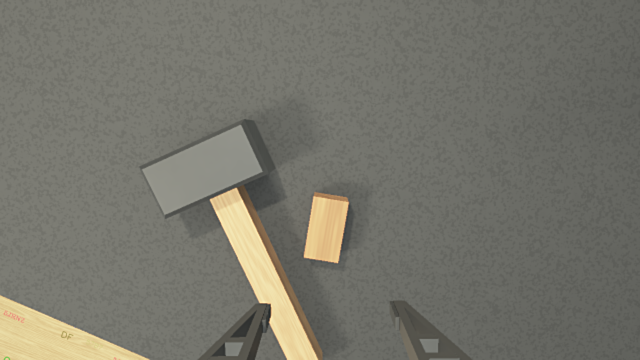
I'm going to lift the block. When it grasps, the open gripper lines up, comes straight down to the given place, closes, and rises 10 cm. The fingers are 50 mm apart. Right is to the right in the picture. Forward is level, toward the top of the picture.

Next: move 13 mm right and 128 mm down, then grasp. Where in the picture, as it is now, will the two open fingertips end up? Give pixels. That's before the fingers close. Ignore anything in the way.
[312, 229] and [377, 228]

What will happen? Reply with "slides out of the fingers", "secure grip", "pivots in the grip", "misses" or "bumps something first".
bumps something first

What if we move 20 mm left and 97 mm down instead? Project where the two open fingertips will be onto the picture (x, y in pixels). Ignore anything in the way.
[263, 241] and [336, 239]

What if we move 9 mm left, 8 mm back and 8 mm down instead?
[255, 318] and [366, 316]
